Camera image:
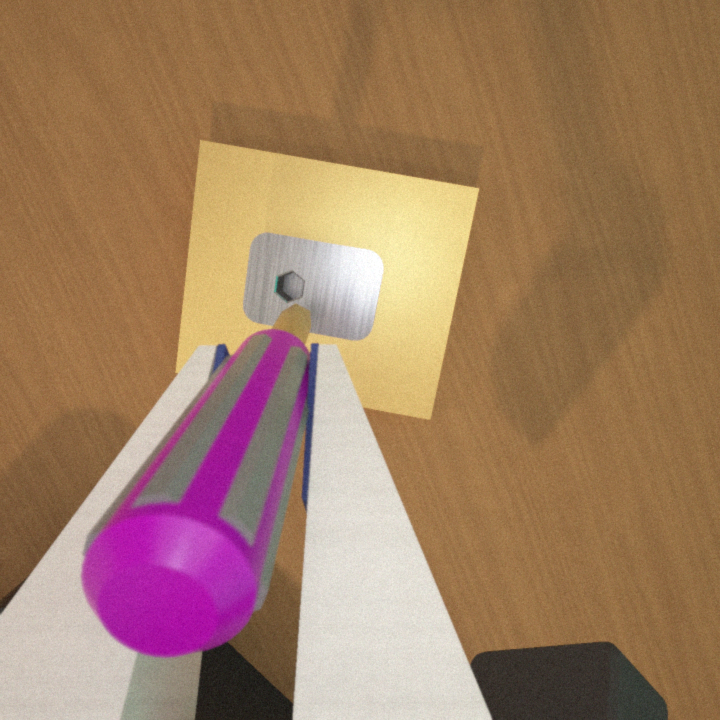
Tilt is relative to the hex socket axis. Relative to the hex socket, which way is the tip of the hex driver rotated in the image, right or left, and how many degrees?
Left, 3 degrees
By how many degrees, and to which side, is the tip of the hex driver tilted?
3° to the left
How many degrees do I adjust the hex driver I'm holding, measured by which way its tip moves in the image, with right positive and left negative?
3°
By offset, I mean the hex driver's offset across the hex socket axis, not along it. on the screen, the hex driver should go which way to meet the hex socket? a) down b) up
b
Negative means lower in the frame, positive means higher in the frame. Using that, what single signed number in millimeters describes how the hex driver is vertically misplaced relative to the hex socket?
-8.7 mm
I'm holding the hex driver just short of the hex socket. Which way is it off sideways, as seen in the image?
Right.
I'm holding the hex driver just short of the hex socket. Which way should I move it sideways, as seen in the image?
Left.
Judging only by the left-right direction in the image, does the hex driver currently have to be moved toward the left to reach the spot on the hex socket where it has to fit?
Yes
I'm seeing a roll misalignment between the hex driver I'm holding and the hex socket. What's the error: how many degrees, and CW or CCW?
10° CCW
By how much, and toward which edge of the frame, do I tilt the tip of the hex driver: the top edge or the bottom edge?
9° toward the bottom edge
